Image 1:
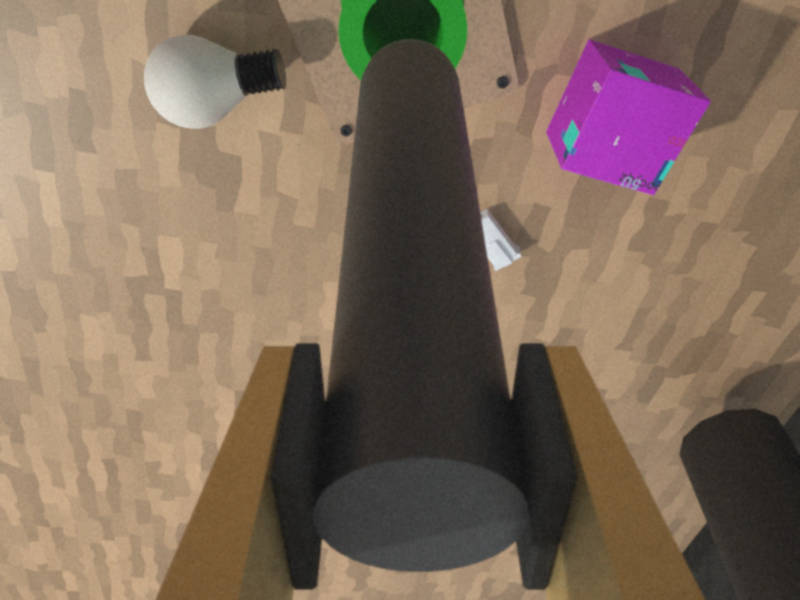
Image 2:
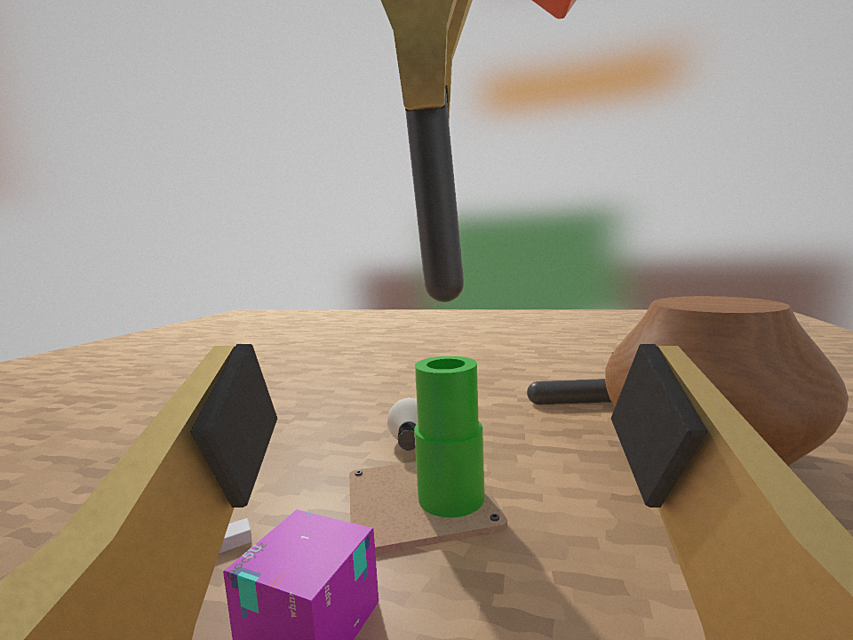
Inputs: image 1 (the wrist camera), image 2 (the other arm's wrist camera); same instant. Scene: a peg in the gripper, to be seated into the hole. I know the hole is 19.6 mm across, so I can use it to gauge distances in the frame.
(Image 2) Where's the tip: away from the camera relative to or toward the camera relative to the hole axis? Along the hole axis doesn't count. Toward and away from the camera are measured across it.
toward
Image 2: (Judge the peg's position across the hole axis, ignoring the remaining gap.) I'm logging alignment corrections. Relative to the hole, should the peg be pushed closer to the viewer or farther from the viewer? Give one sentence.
It should be pushed farther from the viewer.
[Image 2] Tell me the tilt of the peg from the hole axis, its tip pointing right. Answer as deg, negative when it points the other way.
+3.5
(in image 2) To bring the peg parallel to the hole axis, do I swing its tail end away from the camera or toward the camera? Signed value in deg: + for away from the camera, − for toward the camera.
-0.3
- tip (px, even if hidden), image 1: (409, 73)
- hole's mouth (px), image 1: (402, 33)
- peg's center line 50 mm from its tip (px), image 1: (412, 212)
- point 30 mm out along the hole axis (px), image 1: (403, 77)
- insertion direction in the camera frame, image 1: [0.00, -0.62, 0.79]
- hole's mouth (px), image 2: (445, 363)
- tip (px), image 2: (446, 301)
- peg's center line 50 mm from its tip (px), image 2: (435, 196)
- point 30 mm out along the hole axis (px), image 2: (443, 304)
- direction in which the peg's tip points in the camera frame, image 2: [0.10, 0.98, 0.16]
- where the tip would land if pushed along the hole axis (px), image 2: (448, 364)
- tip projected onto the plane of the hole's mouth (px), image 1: (407, 27)
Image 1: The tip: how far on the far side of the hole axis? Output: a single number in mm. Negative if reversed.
-1.4
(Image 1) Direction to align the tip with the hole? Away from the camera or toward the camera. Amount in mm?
away, 1.4 mm
